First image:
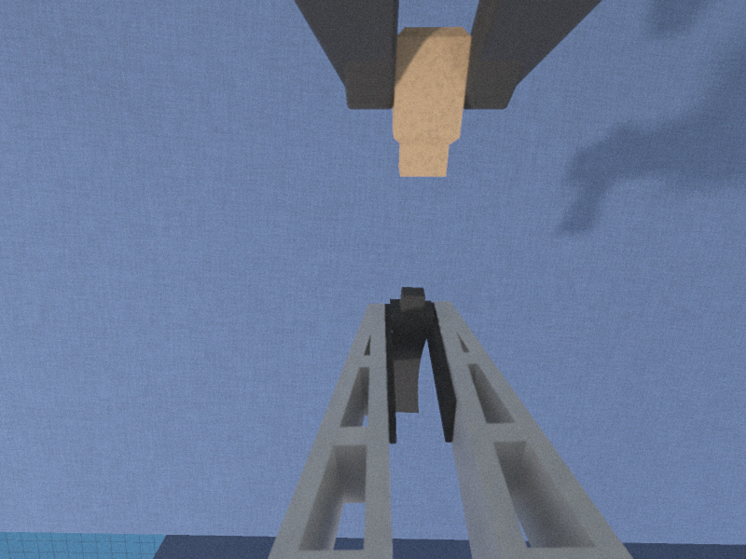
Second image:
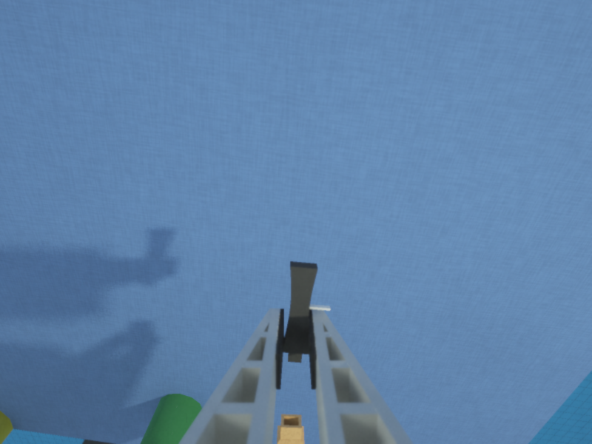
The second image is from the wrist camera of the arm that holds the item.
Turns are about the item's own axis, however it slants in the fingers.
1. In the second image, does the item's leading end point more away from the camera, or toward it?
away
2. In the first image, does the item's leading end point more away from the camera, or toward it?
toward
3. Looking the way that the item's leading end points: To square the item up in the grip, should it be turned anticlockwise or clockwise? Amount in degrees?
0 deg
